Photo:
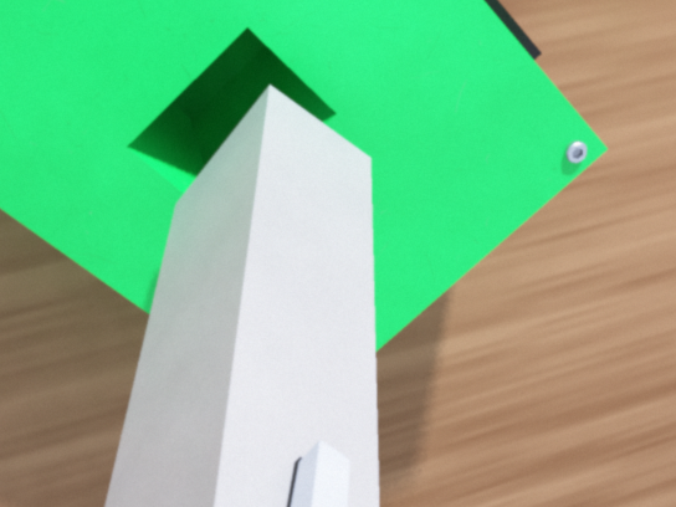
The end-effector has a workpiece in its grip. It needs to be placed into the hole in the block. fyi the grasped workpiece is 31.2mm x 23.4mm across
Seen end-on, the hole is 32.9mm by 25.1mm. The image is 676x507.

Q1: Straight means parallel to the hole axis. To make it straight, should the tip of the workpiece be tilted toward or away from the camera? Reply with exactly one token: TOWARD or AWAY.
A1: TOWARD

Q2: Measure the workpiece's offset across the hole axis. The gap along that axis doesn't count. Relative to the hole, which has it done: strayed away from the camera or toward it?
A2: away

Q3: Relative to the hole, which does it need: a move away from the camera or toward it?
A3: toward

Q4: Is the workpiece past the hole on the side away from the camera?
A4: Yes

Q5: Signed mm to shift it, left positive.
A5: 3.9 mm

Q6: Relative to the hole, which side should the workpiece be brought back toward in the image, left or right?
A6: Left

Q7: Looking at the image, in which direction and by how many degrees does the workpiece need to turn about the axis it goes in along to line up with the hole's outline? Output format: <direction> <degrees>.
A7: clockwise 10

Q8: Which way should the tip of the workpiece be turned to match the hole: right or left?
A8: Left
